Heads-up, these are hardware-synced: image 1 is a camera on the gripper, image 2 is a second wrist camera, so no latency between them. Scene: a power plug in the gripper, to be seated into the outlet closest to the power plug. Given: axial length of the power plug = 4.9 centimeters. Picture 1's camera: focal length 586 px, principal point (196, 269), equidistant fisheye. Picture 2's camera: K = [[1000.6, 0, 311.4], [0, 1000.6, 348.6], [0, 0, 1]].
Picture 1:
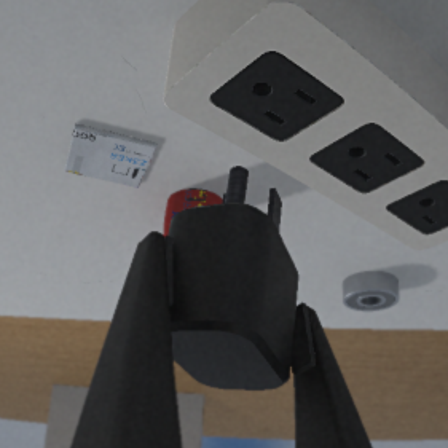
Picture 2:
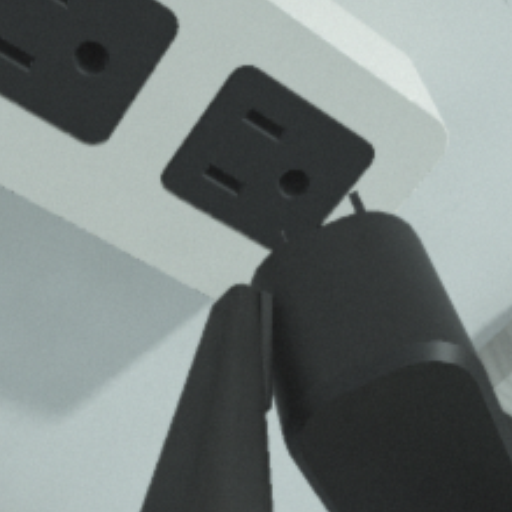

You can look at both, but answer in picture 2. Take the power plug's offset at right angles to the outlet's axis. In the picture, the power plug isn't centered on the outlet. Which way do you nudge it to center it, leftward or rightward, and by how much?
Leftward, 7.8 mm

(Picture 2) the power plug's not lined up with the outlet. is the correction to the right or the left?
to the left

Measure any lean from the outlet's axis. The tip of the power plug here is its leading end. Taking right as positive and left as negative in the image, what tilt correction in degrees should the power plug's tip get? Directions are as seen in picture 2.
4°

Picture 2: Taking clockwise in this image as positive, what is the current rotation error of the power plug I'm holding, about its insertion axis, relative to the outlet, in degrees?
+30°

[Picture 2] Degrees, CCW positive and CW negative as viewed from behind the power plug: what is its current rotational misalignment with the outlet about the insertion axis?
-30°

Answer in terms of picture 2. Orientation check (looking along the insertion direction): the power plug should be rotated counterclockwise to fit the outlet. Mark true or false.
True

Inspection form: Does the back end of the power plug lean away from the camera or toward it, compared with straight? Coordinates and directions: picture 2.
The back end leans 4° away from the camera.

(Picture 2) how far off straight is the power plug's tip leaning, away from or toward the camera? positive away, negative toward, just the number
-4°

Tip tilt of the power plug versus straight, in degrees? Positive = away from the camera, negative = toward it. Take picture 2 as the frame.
-4°
